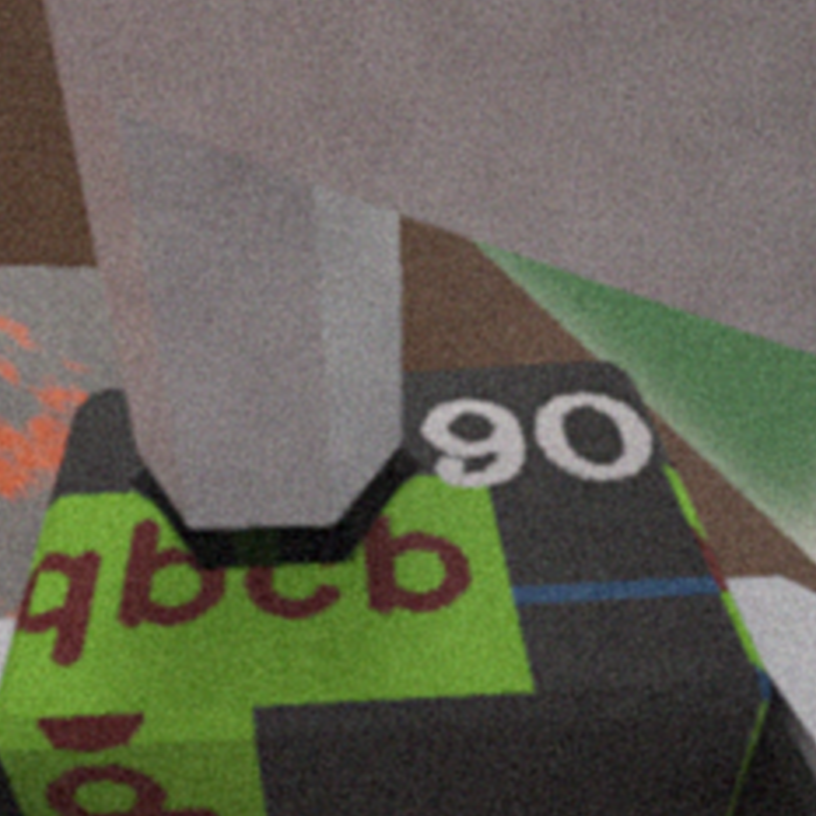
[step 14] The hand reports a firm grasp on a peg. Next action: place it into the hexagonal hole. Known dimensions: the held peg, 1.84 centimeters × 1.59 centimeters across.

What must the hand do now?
Roll the peg 2 deg counterclockwise, as seen from its rear end. Move the peg 1.6 mm away from the camera. Then slide it straight in.
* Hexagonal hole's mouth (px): (274, 475)
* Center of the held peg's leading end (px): (270, 458)
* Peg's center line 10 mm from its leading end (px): (257, 339)
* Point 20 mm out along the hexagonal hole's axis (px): (248, 226)
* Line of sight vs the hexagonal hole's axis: 50 deg
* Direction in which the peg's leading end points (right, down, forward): [0.05, 0.78, 0.62]
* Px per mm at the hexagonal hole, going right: 13.7
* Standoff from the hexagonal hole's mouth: 2.9 mm
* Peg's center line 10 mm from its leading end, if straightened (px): (256, 338)
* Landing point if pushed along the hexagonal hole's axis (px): (273, 489)
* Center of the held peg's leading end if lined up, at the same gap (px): (271, 444)
